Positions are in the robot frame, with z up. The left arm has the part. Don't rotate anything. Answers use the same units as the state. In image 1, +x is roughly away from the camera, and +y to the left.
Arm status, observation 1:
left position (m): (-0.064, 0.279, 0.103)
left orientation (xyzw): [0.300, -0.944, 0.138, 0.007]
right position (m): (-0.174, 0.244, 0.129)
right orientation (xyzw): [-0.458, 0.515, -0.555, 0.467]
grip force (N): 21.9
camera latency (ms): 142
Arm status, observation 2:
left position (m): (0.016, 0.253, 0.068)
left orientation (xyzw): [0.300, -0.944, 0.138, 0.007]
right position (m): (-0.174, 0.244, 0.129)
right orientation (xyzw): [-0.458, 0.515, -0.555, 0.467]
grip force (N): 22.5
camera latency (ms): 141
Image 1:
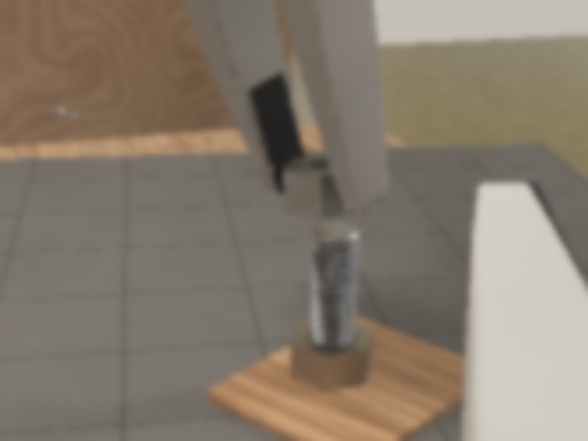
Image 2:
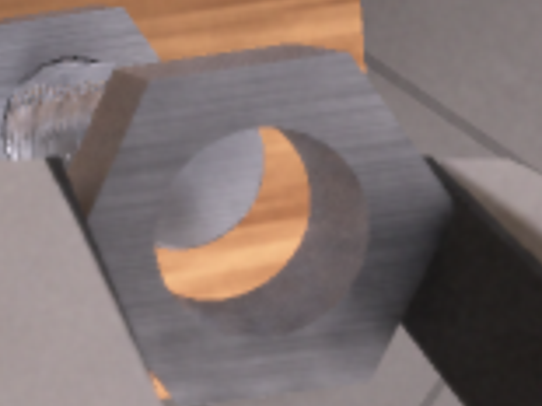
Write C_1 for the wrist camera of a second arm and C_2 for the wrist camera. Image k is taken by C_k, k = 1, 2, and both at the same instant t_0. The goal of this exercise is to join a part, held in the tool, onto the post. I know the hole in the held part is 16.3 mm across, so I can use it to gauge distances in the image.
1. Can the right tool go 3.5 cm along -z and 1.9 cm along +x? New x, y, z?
(-0.155, 0.244, 0.094)
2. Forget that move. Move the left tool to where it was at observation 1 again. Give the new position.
(-0.064, 0.279, 0.103)
